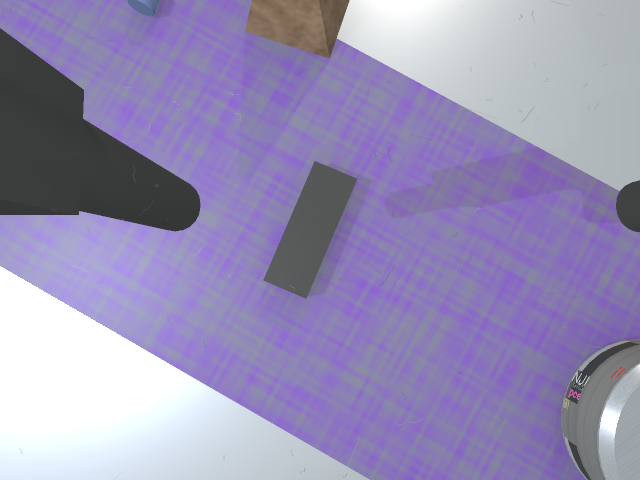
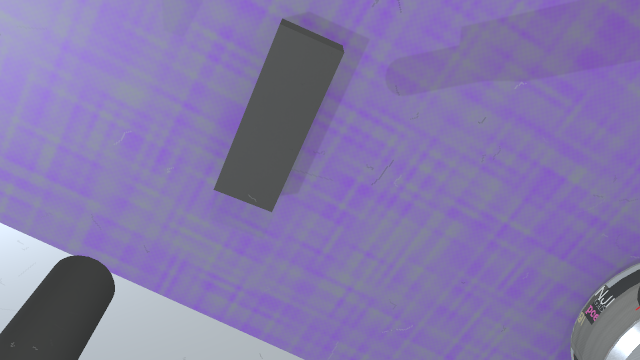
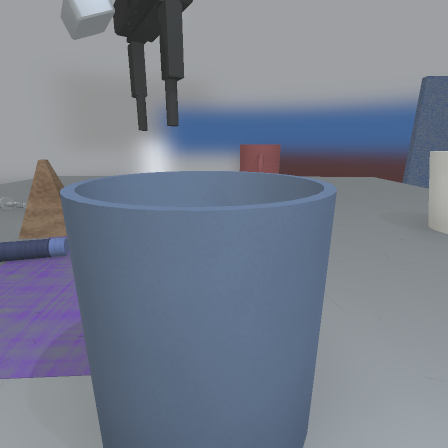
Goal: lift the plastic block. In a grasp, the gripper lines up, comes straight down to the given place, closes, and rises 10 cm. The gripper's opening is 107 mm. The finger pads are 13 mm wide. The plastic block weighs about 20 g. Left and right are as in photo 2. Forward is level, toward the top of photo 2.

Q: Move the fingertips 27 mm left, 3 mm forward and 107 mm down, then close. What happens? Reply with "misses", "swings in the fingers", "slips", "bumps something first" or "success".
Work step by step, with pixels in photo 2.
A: Open fingertips: [137, 114] and [420, 118]
Their height above the table: 4 mm
Way in: clear.
The fingers overlap it by 10 mm from their tips.
Width at the pads: 26 mm
Once gripped, the pads press on it about 20° from head-on.
Weight: about 20 g
Center of mass: [276, 118], 1 mm horizontally from the middle of where it's gripped
The pads can hold that.
Answer: success

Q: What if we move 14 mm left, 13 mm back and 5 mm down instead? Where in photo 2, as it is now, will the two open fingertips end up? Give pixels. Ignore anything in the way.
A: [70, 316] and [550, 321]

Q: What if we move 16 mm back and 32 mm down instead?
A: [163, 265] and [561, 269]
